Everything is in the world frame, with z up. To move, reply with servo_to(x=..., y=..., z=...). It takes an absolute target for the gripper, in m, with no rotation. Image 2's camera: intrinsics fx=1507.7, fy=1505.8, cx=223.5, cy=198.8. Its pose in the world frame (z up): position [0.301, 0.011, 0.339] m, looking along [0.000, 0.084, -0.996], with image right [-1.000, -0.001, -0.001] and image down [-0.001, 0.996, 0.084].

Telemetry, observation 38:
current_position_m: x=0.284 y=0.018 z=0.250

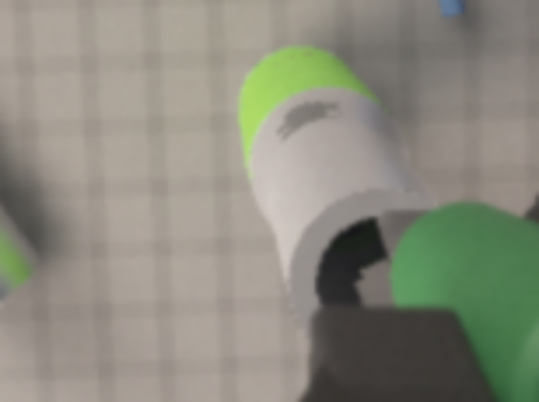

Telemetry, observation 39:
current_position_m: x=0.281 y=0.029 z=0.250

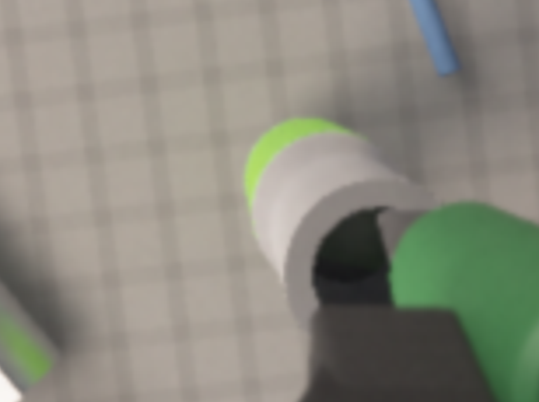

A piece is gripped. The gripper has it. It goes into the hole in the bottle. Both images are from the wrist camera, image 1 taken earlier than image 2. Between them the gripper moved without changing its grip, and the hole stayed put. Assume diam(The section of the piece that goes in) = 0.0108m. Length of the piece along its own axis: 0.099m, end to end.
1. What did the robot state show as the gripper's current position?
x=0.281 y=0.029 z=0.250
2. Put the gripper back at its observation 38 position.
servo_to(x=0.284, y=0.018, z=0.250)
